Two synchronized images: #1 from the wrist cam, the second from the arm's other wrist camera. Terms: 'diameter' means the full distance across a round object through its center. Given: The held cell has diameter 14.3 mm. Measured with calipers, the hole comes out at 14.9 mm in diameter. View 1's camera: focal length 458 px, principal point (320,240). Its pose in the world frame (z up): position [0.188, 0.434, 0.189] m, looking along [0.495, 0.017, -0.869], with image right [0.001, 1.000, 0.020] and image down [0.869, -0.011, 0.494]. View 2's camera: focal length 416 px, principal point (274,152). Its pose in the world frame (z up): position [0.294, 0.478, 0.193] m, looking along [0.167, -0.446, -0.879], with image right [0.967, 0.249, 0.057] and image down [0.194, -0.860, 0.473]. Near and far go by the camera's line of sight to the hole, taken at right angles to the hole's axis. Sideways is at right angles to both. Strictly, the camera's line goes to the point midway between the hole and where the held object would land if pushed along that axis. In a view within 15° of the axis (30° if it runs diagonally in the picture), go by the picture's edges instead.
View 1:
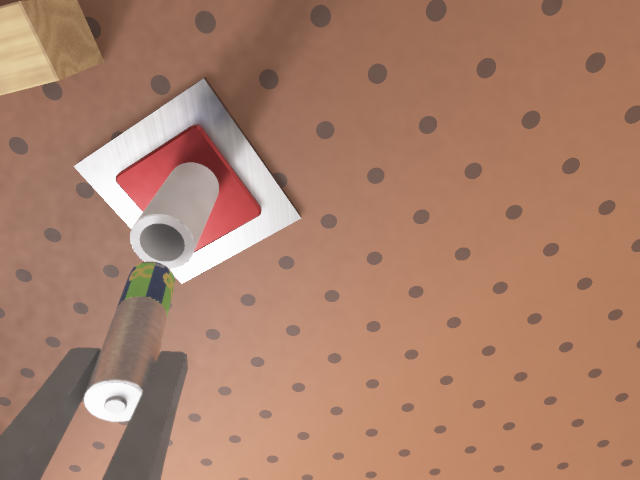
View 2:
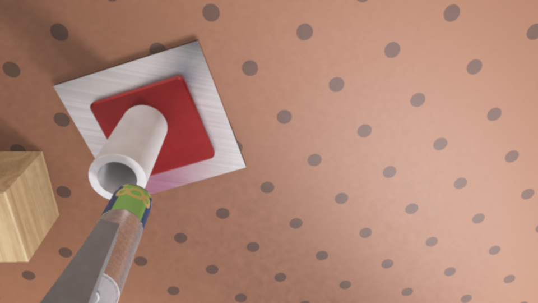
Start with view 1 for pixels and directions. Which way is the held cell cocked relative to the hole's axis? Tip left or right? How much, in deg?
7° left
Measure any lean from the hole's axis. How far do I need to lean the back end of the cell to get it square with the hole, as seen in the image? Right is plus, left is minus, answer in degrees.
-7°
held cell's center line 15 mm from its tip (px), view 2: (122,222)
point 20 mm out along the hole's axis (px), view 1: (143,276)
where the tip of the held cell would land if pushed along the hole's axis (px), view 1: (160,263)
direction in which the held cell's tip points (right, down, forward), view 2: [-0.10, -0.36, 0.93]
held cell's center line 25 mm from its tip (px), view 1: (137,330)
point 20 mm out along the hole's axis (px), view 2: (100,210)
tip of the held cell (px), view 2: (132,201)
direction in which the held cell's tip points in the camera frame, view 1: [-0.15, -0.50, 0.85]
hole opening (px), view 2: (117,178)
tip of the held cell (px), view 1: (152,279)
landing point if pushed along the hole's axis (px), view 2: (138,187)
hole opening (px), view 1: (162,242)
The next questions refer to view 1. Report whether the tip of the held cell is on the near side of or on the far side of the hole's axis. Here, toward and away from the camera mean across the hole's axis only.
far side
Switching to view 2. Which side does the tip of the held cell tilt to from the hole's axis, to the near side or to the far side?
far side
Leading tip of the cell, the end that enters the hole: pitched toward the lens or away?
Away
